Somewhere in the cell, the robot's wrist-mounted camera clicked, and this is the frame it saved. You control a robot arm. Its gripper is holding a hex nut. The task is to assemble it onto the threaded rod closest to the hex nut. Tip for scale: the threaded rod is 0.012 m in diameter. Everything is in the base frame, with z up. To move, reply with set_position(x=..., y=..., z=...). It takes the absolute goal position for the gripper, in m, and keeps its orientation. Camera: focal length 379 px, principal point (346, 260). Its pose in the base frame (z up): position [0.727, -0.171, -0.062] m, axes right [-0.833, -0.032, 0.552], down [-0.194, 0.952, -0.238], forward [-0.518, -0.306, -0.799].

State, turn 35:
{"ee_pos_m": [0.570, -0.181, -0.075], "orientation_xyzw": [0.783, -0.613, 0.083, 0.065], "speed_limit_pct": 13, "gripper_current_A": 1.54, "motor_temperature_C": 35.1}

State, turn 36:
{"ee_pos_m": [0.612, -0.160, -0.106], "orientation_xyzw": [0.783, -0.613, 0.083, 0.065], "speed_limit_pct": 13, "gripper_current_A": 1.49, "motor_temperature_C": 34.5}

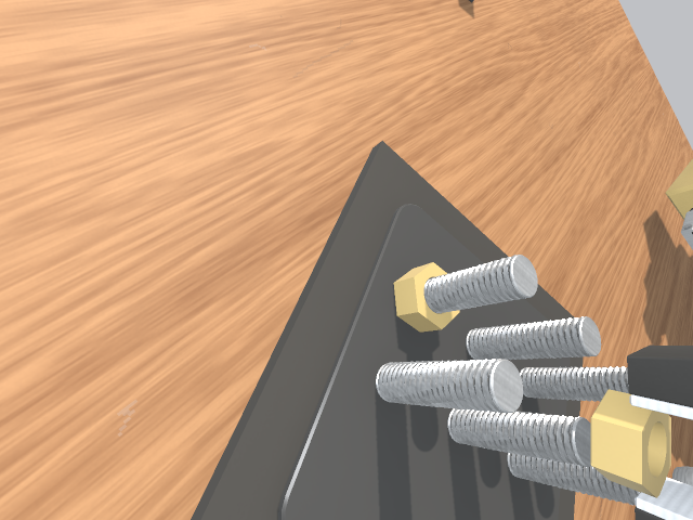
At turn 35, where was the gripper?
[0.570, -0.181, -0.075]
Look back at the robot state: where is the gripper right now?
[0.612, -0.160, -0.106]
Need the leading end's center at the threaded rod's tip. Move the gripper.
set_position(x=0.615, y=-0.158, z=-0.110)
